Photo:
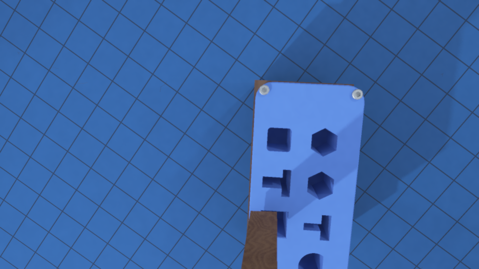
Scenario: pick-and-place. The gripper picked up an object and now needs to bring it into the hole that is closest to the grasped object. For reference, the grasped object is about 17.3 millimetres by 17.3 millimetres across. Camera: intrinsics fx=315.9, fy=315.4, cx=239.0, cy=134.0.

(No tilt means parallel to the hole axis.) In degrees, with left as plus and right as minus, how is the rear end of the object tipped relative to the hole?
+3°
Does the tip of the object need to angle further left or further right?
Further left
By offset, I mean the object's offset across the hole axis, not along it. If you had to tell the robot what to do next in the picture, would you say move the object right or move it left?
I'd say move it right.
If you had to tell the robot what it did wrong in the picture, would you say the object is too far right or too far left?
I'd say it's too far left.
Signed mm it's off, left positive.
7 mm
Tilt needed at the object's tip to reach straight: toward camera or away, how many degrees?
Away, 7°
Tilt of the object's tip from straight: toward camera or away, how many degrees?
Toward, 7°
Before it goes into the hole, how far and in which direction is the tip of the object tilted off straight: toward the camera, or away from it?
7° toward the camera
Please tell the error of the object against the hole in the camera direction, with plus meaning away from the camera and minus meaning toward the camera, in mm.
-5 mm
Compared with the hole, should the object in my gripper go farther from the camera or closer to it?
It should go farther from the camera.
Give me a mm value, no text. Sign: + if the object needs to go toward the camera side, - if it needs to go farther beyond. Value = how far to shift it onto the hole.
-5
